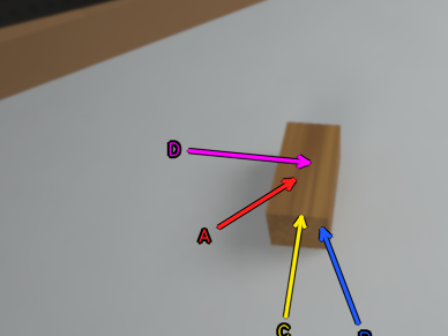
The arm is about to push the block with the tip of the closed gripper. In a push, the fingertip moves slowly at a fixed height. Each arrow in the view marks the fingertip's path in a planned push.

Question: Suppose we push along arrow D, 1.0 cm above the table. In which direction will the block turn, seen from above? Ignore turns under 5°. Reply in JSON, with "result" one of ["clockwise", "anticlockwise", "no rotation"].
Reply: {"result": "clockwise"}

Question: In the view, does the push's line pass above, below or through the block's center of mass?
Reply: Above it

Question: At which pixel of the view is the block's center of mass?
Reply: [307, 182]

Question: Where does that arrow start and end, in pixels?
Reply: From [189, 150] to [308, 162]
